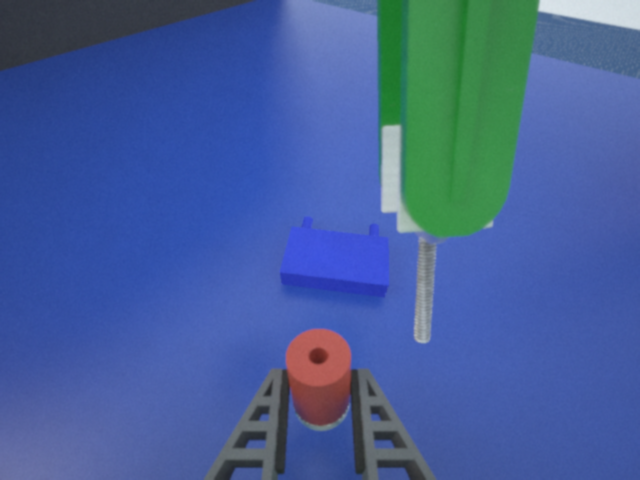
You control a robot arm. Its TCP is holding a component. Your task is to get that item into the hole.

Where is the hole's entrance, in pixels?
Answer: (318, 355)
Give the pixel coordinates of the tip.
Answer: (421, 338)
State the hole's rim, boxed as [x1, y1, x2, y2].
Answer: [308, 346, 327, 363]
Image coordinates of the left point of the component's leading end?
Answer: (413, 338)
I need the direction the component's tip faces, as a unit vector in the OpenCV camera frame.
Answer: [0.05, 0.95, 0.32]
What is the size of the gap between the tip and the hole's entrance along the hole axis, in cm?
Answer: 0.43
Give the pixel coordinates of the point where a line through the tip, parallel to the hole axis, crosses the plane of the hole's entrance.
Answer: (419, 347)
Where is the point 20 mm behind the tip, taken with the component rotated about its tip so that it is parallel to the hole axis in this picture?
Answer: (432, 292)
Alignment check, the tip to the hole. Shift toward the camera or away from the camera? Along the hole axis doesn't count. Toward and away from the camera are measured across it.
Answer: toward
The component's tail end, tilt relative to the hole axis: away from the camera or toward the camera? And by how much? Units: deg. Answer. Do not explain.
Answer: 15.9 degrees away
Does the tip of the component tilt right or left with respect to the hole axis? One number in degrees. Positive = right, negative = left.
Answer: 4.2
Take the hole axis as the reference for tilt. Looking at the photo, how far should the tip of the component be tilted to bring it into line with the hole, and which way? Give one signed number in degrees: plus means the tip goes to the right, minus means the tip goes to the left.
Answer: -4.2°
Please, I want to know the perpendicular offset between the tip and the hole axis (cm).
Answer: 3.24
